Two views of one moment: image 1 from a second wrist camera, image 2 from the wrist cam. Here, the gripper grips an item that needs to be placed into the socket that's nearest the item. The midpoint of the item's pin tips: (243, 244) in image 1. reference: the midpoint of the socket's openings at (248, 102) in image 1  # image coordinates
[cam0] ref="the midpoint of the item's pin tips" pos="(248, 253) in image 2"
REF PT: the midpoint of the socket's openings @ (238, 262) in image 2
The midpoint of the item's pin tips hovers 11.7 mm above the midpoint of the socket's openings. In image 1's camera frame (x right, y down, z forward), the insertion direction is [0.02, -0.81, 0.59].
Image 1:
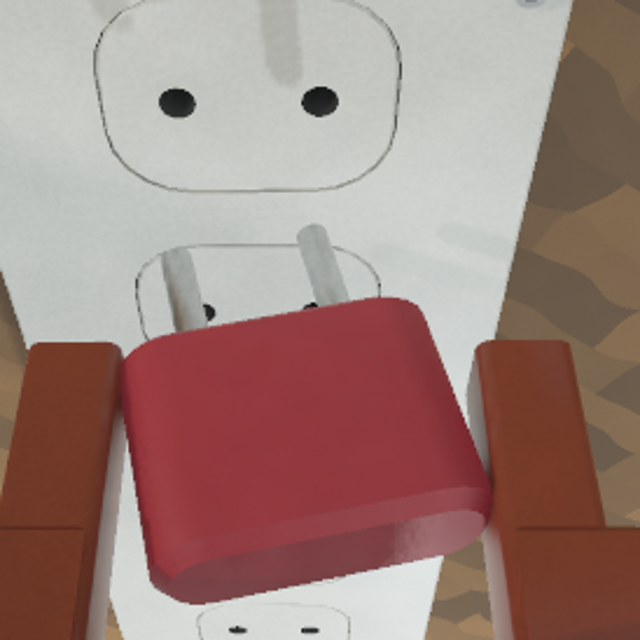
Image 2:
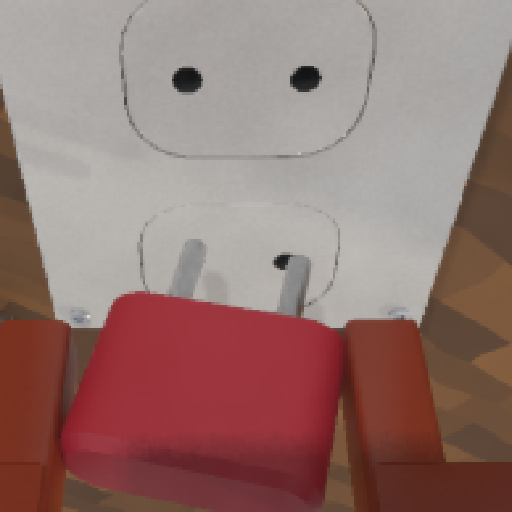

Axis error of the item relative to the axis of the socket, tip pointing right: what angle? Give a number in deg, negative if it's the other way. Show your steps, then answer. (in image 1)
Tip at (243, 244)
30 mm back along its center line: (292, 421)
If it were straight, that would be at (236, 424)
The difference has a component of 55.4 px right
At about 8.26 px/mm, that's 55.4 / 8.26 = 6.7 mm
Its tail end leans asin(6.7 / 30) = 13° that way, so its tip points left
Final answer: -13
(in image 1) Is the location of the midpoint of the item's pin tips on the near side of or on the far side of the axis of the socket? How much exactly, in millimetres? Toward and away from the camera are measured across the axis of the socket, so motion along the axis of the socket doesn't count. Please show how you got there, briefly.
Image 1: tip at (243, 244), socket at (248, 102)
Image 2: tip at (248, 253), socket at (238, 262)
Let g be the gap along the axis, d the offset away from image 1's camera, and s the offset to the right in image 1
s ≈ 0.1 mm
In image 1 it looks 18.8 mm out along the axis: 0.62 g + 0.78 d = 18.8
In image 2 it looks -1.5 mm out along the axis: 0.73 g - 0.68 d - 0.09 s = -1.5
Solving: g = 11.7 mm, d = 14.8 mm
Final answer: far side, 14.8 mm
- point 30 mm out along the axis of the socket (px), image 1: (242, 269)
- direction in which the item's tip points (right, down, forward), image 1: [-0.21, -0.79, 0.57]
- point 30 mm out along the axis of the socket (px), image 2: (242, 383)
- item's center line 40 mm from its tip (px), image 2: (197, 438)
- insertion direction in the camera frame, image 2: [0.02, -0.80, 0.60]
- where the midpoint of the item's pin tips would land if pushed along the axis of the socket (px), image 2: (246, 208)
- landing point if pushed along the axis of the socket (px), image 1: (245, 185)
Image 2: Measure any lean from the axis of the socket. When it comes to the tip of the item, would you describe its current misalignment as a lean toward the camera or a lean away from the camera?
Away
